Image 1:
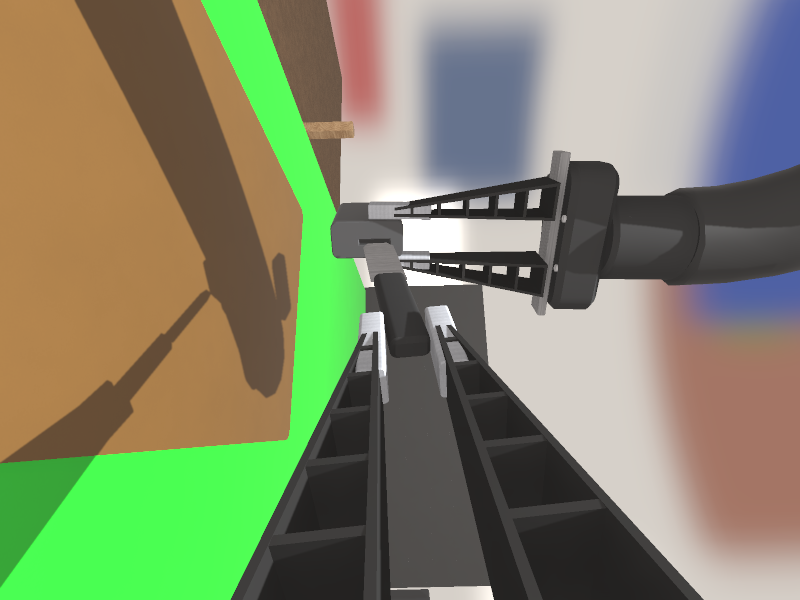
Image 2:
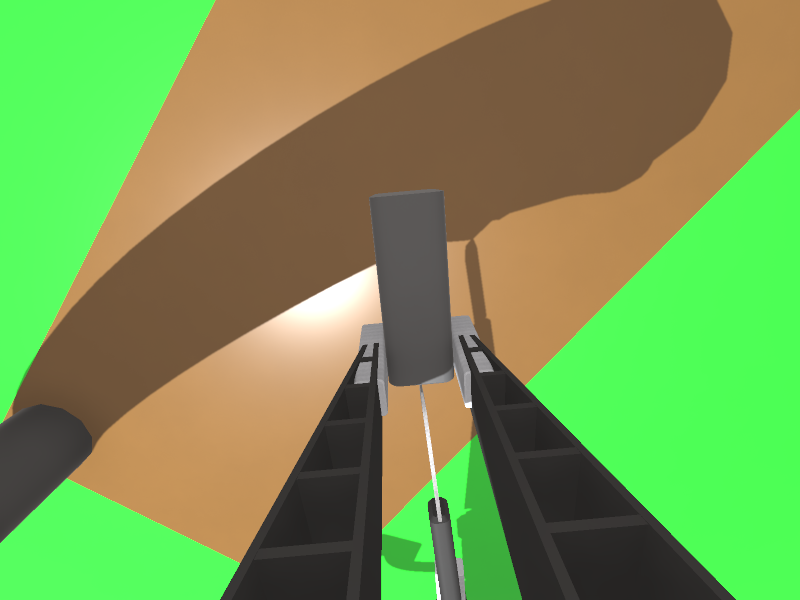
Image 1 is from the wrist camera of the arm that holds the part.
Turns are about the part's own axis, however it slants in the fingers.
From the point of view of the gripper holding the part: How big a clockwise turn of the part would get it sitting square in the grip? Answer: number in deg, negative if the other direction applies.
-5
